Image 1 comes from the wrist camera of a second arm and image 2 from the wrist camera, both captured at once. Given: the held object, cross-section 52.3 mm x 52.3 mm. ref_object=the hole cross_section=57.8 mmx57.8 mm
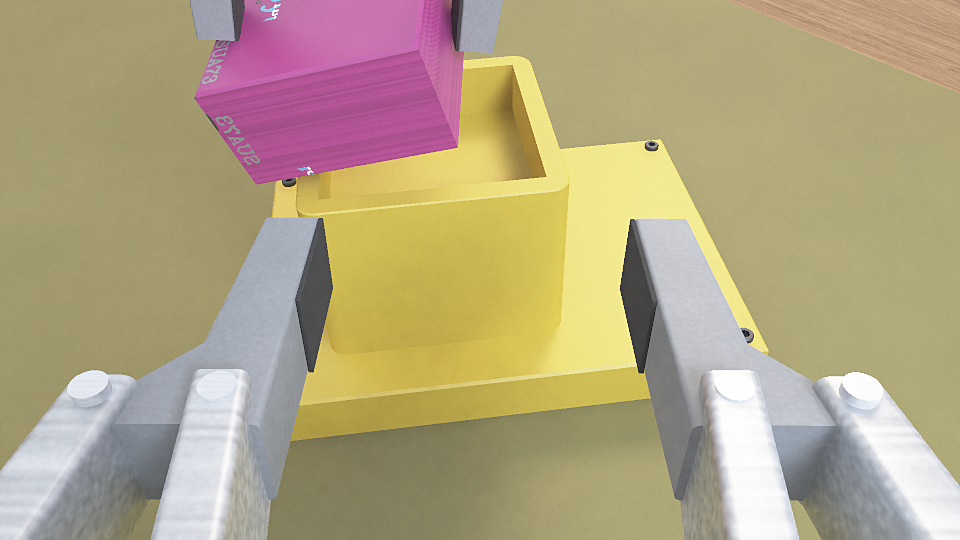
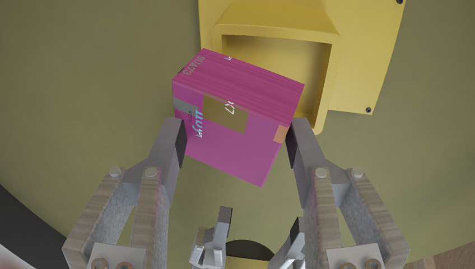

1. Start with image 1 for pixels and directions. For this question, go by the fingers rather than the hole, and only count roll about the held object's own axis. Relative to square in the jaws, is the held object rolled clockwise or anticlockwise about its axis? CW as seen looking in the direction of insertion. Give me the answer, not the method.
clockwise
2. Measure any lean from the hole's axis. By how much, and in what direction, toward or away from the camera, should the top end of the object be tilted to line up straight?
6.3° away from the camera
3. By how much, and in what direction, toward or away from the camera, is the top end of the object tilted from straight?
6.3° toward the camera
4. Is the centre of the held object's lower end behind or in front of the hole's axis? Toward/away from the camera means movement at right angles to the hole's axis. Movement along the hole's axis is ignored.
in front
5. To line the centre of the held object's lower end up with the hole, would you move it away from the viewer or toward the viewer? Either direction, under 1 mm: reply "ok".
away
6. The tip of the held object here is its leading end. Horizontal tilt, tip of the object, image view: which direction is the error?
Right
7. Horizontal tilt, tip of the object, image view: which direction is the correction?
Left
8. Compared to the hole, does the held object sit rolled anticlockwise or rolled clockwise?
clockwise
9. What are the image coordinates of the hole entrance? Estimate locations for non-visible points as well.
(425, 125)
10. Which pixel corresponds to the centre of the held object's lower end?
(367, 97)
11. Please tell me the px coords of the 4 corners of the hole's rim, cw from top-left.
(323, 81), (512, 64), (546, 176), (318, 199)
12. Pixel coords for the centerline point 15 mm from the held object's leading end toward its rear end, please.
(344, 51)
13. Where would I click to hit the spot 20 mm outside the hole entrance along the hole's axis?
(419, 59)
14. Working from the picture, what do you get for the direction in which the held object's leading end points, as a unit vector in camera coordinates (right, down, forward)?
[0.26, 0.59, 0.76]
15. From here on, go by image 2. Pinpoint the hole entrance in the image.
(273, 85)
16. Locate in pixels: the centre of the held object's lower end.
(244, 102)
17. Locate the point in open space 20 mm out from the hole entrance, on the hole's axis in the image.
(271, 105)
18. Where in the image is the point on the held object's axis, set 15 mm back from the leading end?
(233, 120)
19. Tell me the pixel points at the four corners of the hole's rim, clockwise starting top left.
(221, 34), (332, 43), (314, 128), (224, 120)
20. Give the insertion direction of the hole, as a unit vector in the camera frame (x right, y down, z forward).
[0.14, -0.66, 0.74]
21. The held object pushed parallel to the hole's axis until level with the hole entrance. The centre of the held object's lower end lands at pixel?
(247, 89)
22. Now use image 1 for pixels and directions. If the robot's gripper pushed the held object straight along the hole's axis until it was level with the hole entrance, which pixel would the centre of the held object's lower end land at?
(373, 139)
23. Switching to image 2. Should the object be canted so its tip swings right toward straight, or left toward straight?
Left
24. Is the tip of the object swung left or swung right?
It's swung right.
